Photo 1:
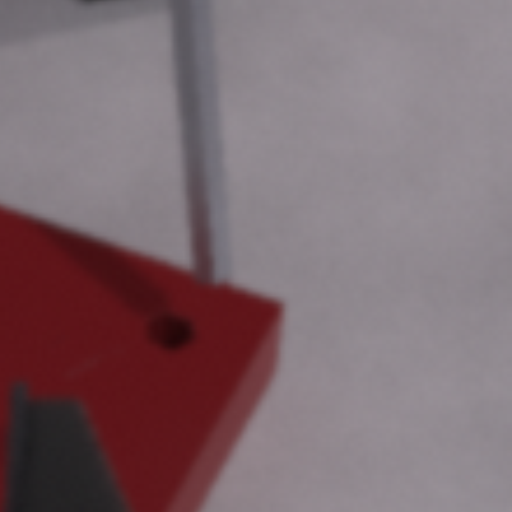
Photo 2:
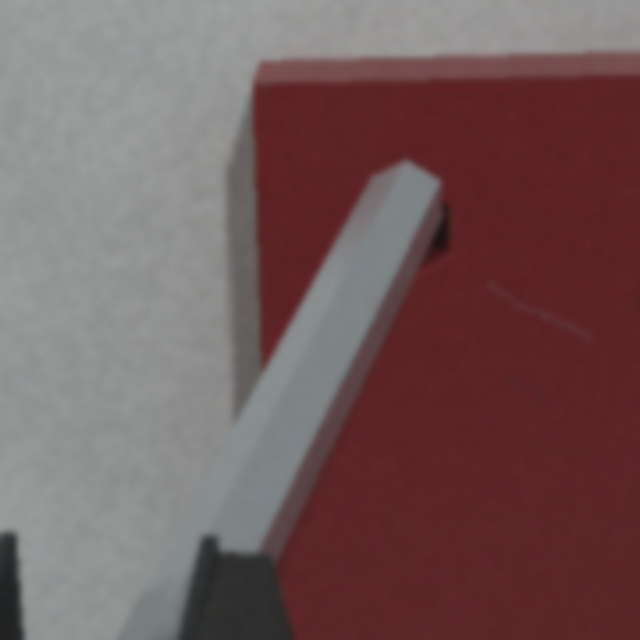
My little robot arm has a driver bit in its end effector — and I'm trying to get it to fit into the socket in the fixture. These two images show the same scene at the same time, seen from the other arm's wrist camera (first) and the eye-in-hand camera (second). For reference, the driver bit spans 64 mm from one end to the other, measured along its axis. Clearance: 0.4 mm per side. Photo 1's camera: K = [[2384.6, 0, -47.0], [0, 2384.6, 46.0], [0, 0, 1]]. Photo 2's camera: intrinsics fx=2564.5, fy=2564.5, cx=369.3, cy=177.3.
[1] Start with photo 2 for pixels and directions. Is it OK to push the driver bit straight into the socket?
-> Not yet. Swing the driver bit's rear end 13° right and 15° up in the image, pivoting on its tip. Shift the driver bit 3.7 mm down in the image. Then push it straight in.
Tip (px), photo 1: (212, 276)
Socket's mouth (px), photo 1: (169, 330)
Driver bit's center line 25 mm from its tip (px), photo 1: (191, 22)
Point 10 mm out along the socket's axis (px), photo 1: (176, 253)
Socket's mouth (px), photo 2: (410, 232)
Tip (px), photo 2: (408, 195)
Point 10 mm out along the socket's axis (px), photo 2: (412, 271)
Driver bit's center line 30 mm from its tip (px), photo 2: (248, 505)
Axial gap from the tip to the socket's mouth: 8.6 mm
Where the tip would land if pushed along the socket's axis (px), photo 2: (406, 166)
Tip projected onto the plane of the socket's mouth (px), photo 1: (206, 342)
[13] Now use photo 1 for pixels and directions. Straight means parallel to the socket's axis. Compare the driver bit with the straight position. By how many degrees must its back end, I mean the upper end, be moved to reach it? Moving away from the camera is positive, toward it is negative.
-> -18°
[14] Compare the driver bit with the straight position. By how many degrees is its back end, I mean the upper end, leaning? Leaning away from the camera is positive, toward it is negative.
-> +18°
